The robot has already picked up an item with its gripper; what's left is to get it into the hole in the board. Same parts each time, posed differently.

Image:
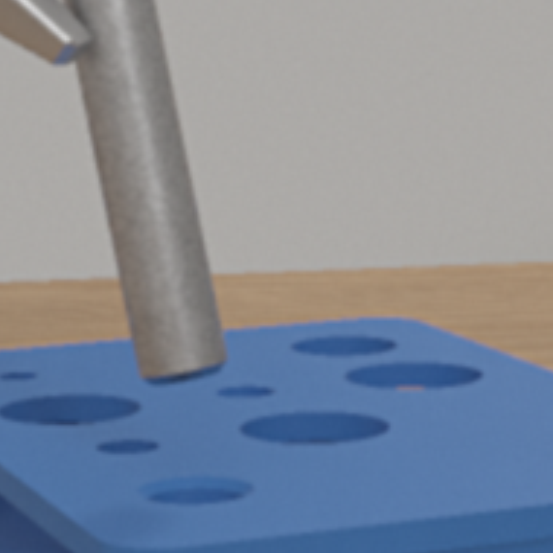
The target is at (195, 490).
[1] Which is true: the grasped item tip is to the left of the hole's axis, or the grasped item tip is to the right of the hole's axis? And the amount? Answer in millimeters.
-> left, 1.1 mm
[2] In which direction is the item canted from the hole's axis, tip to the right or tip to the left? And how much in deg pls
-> right, 10.0°
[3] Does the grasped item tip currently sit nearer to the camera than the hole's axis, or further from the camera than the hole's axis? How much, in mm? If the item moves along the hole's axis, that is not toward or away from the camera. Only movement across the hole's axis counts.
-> further, 7.3 mm
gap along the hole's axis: 17.6 mm

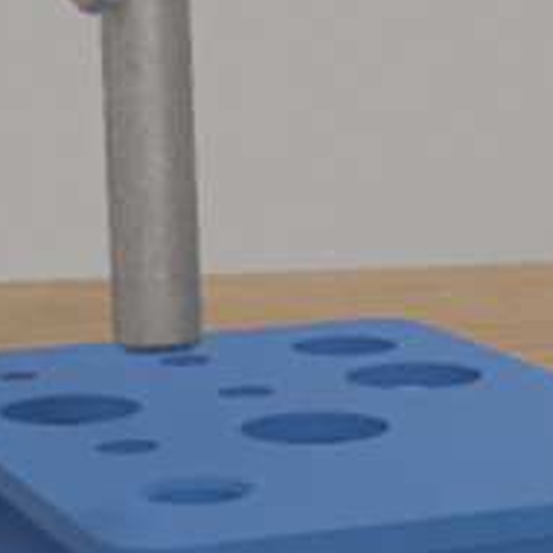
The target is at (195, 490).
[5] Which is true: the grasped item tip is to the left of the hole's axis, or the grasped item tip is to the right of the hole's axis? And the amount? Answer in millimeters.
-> left, 5.6 mm
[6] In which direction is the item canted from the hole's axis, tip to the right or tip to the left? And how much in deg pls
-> right, 0.7°
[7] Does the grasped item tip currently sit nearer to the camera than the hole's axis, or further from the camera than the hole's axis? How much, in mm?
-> further, 12.4 mm
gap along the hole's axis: 21.5 mm

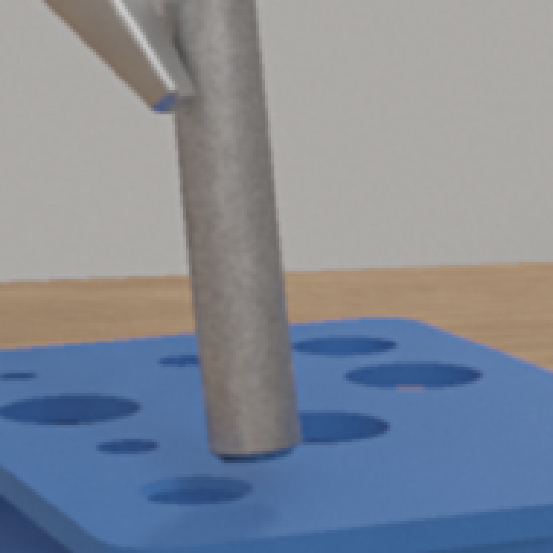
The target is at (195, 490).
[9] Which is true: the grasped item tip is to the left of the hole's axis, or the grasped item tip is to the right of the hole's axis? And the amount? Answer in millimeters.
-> right, 10.1 mm
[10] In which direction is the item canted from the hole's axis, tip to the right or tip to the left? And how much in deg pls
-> right, 4.5°
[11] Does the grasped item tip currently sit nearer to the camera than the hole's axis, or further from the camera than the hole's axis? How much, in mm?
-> nearer, 5.8 mm
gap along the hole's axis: 6.9 mm

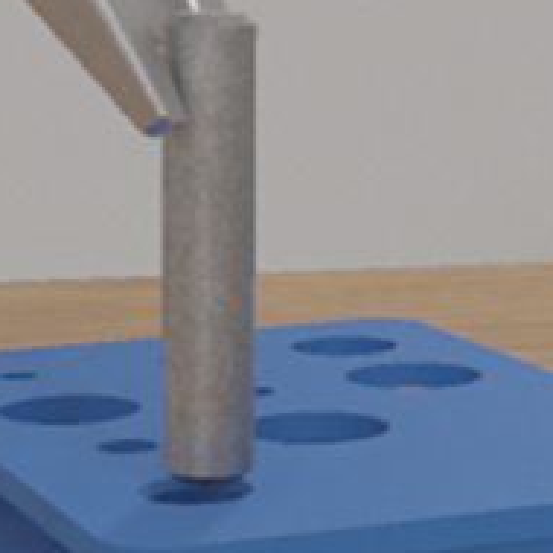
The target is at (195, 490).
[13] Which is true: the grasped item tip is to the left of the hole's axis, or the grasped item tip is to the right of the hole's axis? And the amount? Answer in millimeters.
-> right, 2.1 mm
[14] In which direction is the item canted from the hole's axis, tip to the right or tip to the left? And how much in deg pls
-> left, 1.6°
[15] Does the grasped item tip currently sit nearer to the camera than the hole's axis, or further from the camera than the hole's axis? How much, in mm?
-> nearer, 1.6 mm
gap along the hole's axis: 2.5 mm

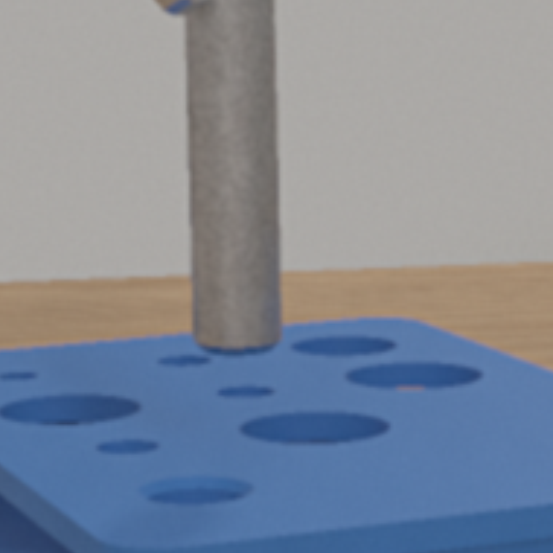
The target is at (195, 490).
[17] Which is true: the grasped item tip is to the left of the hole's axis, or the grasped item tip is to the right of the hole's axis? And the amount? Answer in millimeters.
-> right, 7.8 mm
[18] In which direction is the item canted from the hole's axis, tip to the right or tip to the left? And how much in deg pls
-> 0.0°
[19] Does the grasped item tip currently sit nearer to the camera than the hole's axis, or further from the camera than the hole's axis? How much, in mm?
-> further, 14.9 mm
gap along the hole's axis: 20.9 mm
